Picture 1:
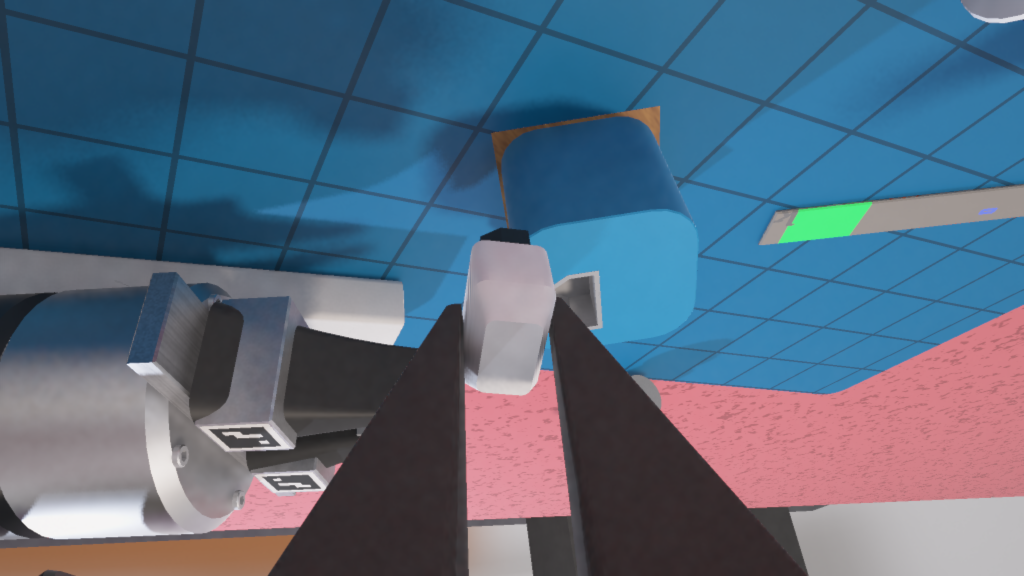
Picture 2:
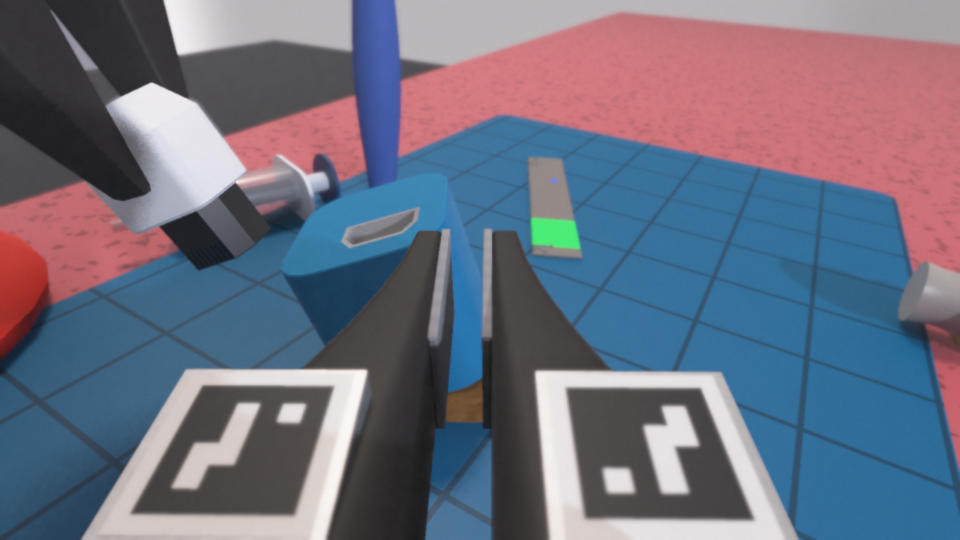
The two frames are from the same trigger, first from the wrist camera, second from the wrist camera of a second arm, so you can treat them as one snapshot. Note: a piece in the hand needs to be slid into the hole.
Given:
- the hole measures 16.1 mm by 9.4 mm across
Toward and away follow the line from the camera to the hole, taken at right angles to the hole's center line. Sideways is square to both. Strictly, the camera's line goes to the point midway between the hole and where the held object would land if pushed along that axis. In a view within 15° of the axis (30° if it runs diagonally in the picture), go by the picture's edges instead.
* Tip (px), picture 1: (499, 262)
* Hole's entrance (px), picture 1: (576, 304)
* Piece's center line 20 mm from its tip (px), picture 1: (504, 319)
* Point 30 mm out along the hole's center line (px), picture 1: (598, 404)
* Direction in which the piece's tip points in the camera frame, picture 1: [-0.07, -0.54, 0.84]
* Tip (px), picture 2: (231, 251)
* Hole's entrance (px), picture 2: (379, 228)
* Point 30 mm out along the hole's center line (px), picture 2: (322, 99)
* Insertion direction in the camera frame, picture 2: [0.28, 0.81, 0.51]
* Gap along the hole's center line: 10.7 mm
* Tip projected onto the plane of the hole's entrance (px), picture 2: (258, 294)
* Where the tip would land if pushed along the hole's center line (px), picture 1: (495, 230)
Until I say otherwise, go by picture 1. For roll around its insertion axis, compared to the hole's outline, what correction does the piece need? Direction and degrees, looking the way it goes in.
Counterclockwise 17.1°
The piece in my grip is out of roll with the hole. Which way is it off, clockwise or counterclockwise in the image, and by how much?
Clockwise, by 17.1°.
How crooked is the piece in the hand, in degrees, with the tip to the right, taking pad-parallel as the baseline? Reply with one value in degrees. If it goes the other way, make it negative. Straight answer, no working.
-1.1
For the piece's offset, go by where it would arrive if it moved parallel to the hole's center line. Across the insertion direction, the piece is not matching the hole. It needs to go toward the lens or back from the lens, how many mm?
Back from the lens, 25.1 mm.
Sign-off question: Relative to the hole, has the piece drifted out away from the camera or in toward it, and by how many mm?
In toward the camera, 25.1 mm
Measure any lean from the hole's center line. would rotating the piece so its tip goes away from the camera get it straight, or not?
no
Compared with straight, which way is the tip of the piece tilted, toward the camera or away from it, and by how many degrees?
Away from the camera, 8.9°
